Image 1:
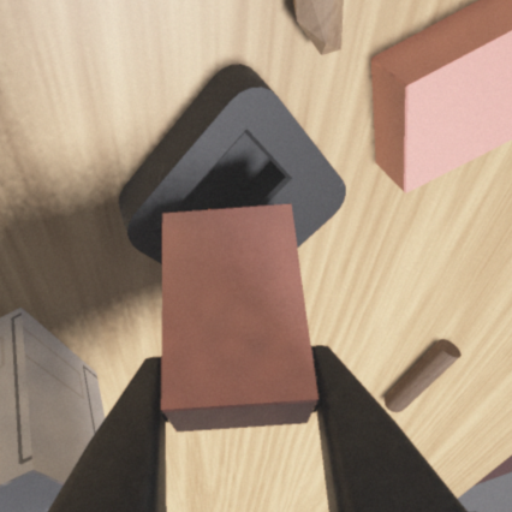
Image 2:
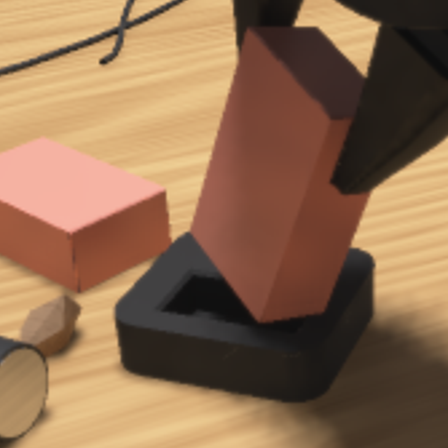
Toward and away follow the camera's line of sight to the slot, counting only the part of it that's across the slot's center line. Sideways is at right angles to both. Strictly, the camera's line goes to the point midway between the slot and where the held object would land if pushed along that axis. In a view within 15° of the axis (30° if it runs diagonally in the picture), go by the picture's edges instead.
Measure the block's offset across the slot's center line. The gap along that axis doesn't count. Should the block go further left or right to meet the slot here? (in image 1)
right

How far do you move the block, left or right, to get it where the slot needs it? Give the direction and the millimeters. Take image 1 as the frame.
2.3 mm right

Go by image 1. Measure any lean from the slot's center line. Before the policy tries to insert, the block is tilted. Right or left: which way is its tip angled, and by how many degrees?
Right, 19 degrees

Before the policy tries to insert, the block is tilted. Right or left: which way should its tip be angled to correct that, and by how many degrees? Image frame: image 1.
Left, 19 degrees

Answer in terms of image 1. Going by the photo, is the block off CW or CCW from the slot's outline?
It's off 37° CW.

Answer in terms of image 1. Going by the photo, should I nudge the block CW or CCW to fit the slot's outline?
Nudge it 37° CCW.

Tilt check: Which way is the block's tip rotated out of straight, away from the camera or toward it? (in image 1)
The tip is rotated 7° toward the camera.

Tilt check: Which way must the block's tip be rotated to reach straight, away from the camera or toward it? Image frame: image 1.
The tip must be rotated 7° away from the camera.

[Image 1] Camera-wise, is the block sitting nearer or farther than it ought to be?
farther

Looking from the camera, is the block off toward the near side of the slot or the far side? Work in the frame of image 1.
Far side

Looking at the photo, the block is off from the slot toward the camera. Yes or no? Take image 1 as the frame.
No
